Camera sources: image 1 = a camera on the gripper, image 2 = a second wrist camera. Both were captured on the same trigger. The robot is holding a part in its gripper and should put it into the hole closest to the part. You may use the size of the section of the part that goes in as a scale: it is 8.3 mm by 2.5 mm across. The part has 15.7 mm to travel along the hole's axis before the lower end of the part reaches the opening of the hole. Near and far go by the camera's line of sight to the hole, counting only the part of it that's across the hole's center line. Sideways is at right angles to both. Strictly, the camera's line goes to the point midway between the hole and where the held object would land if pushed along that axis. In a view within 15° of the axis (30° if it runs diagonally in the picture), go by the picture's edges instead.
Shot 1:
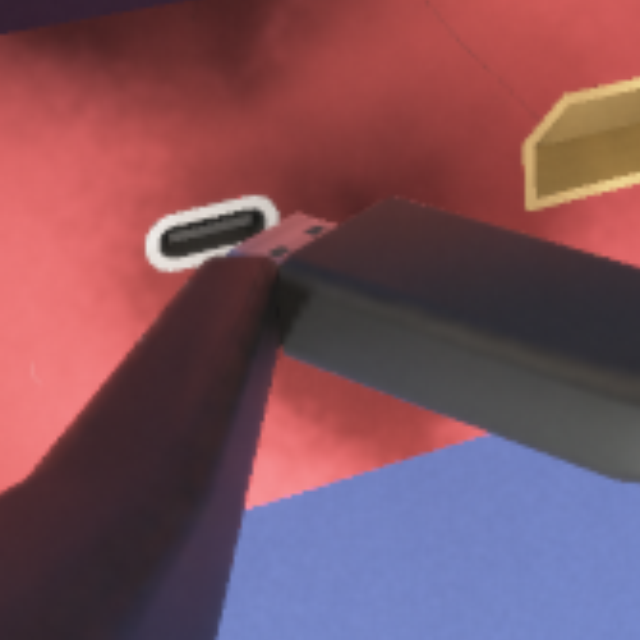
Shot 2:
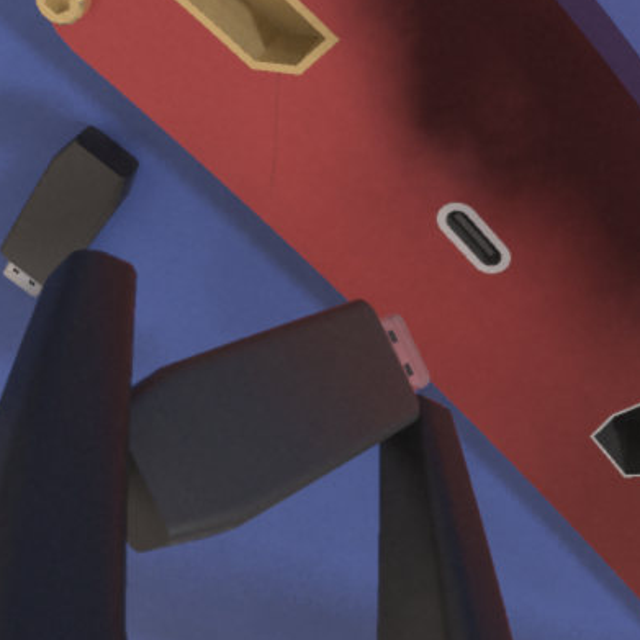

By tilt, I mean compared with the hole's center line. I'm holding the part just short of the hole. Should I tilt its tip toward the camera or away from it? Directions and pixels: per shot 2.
Toward the camera.
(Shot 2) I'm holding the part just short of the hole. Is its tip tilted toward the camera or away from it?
Away from the camera.
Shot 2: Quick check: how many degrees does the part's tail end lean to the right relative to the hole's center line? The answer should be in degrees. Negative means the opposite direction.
-24
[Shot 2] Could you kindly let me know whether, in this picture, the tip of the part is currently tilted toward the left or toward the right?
The tip is tilted toward the right.
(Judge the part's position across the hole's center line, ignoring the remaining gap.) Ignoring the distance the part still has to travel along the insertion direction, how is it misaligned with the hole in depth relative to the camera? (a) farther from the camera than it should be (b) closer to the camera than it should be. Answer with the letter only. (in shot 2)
a
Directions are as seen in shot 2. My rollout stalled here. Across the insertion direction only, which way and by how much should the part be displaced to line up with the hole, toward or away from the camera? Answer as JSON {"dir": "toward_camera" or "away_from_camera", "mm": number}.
{"dir": "toward_camera", "mm": 4.9}
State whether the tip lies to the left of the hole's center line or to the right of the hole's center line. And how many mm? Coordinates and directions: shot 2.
3.8 mm left
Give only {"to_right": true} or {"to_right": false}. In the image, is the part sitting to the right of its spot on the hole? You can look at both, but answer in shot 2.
{"to_right": false}
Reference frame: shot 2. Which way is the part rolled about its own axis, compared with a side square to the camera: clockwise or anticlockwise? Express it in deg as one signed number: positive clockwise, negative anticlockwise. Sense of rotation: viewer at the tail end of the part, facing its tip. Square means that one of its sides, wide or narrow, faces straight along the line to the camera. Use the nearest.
-1
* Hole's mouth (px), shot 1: (212, 233)
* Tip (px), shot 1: (262, 246)
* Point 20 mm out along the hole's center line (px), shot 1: (286, 357)
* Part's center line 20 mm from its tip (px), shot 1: (497, 324)
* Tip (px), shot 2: (408, 349)
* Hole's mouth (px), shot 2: (474, 238)
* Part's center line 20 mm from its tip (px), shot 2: (287, 406)
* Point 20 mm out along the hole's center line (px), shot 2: (446, 354)
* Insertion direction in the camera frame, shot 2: [0.32, -0.72, 0.61]
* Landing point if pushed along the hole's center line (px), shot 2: (434, 262)
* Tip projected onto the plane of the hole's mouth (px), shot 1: (206, 159)
